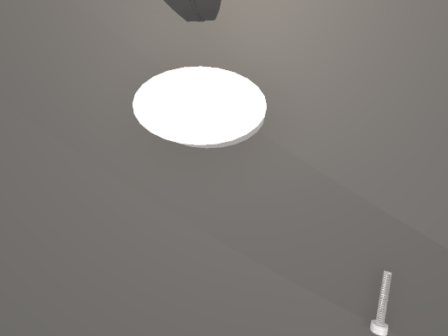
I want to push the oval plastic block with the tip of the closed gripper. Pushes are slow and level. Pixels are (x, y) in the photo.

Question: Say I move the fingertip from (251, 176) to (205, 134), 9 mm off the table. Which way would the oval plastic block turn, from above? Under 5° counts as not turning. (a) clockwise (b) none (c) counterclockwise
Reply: a
